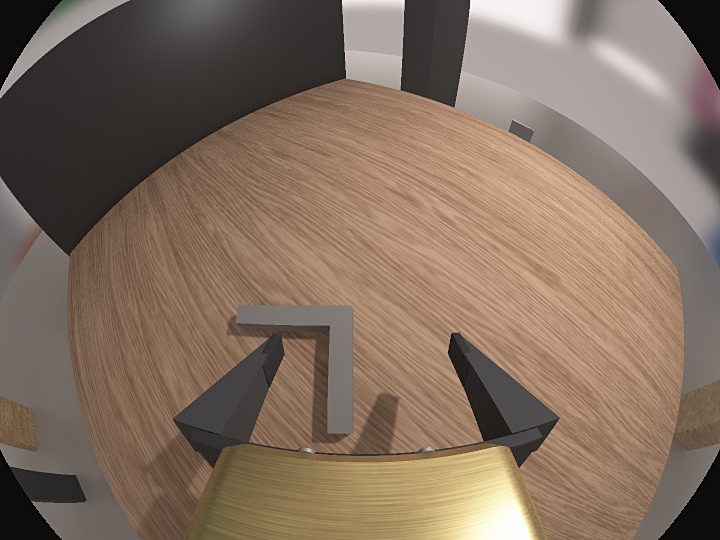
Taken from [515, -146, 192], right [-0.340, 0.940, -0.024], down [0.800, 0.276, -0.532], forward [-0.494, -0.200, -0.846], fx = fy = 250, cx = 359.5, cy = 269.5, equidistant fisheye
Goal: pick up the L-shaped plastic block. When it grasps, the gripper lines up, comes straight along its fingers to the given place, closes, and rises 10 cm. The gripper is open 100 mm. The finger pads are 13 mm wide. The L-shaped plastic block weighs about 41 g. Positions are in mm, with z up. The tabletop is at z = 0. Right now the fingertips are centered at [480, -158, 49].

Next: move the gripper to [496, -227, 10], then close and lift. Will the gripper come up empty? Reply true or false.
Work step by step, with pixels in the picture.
Open fingertips: [221, 340] and [338, 348]
Their height above the table: 10 mm
Way in: a finger hits the L-shaped plastic block at [338, 372].
Answer: true

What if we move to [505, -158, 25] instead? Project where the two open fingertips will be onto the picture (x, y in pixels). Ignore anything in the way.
[279, 385] and [429, 387]

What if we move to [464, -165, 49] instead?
[284, 317] and [444, 317]

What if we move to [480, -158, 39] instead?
[288, 348] and [444, 347]

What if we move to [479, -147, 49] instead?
[299, 349] and [465, 346]

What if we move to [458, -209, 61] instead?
[230, 279] and [381, 279]

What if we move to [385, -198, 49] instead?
[296, 218] and [419, 216]
